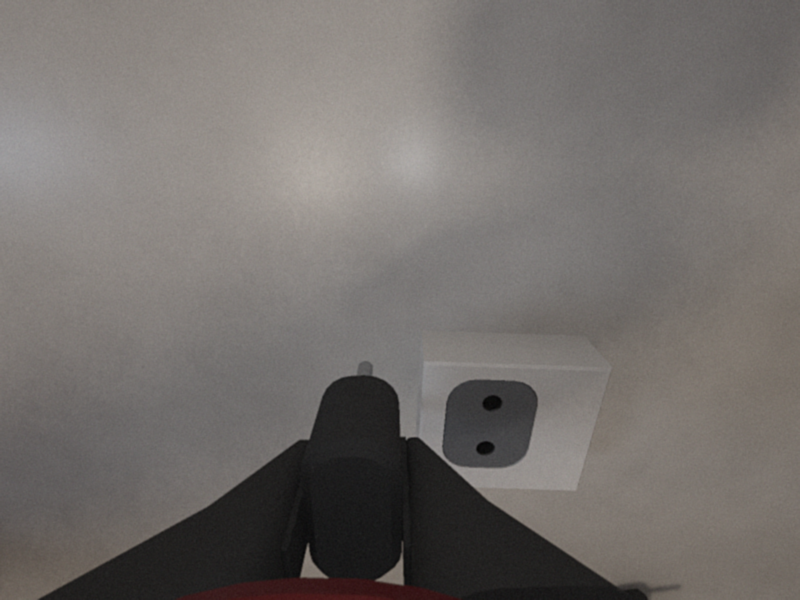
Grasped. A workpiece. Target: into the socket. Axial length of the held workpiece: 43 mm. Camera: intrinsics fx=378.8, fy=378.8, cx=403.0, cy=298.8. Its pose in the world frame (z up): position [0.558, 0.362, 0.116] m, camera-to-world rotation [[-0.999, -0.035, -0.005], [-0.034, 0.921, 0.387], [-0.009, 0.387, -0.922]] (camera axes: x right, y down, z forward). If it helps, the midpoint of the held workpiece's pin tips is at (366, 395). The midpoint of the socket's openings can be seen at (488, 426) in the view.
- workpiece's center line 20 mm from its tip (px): (361, 442)
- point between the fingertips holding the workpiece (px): (360, 458)
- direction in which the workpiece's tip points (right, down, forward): [-0.03, -0.33, 0.94]
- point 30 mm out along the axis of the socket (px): (511, 506)
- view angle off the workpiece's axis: 33.5°
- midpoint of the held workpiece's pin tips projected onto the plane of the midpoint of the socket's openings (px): (369, 377)
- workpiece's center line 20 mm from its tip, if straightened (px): (358, 446)

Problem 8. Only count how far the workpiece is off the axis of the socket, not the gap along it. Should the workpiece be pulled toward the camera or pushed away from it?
pushed

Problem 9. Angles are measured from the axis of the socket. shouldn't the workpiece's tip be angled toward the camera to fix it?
yes

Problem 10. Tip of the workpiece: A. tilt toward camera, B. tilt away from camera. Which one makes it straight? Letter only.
A

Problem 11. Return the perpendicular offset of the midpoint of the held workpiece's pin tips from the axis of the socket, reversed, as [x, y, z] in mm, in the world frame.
[-39.8, 17.8, 0.0]

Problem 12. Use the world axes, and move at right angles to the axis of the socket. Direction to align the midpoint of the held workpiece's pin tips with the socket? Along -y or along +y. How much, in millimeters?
+y, 18 mm

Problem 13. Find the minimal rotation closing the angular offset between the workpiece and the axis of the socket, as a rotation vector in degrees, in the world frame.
[-4, 2, 0]

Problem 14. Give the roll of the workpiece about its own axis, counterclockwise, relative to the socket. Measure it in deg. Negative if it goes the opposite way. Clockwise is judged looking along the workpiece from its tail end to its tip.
2.0

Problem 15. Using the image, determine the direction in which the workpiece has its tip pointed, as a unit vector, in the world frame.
[0.04, 0.06, -1.00]

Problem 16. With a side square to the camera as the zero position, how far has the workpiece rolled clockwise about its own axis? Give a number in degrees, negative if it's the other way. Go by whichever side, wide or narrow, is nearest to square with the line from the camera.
-7.3

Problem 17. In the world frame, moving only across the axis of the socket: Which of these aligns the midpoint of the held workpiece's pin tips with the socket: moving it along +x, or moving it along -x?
-x

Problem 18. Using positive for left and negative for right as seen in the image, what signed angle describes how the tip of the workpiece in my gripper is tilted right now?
2.6°

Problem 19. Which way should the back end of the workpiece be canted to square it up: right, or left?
It should be canted left.
